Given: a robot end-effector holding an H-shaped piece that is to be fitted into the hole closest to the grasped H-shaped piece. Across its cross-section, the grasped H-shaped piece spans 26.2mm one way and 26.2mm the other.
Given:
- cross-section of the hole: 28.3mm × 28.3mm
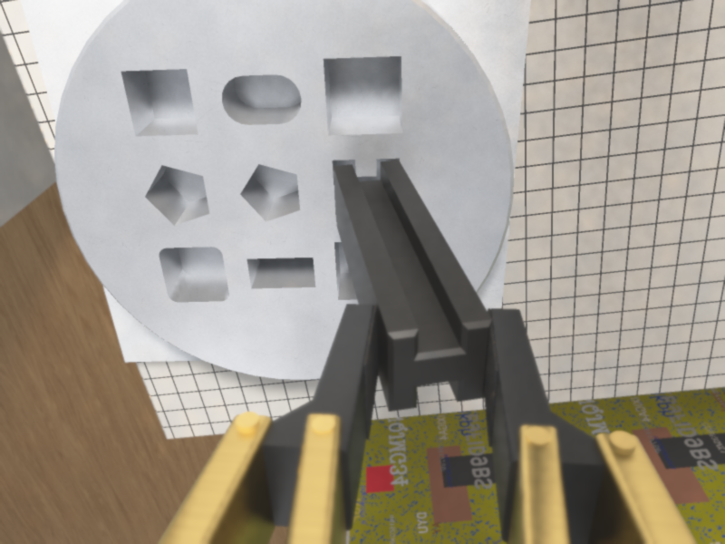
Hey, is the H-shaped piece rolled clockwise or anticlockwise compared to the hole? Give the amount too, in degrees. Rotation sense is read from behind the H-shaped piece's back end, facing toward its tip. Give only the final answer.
0 degrees
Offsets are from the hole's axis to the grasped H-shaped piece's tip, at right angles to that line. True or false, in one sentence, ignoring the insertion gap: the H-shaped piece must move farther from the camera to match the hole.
True, it must move farther from the camera.
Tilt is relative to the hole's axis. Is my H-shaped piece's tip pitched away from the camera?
No.
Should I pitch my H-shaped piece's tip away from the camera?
Yes.
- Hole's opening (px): x=366, y=190
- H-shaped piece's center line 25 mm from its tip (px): x=378, y=220
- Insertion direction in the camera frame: [0.01, -0.50, 0.87]
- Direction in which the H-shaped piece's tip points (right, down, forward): [-0.16, -0.52, 0.84]
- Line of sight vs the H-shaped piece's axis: 26 degrees
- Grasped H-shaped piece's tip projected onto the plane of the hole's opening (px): x=366, y=178
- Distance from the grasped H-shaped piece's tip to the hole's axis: 6 mm
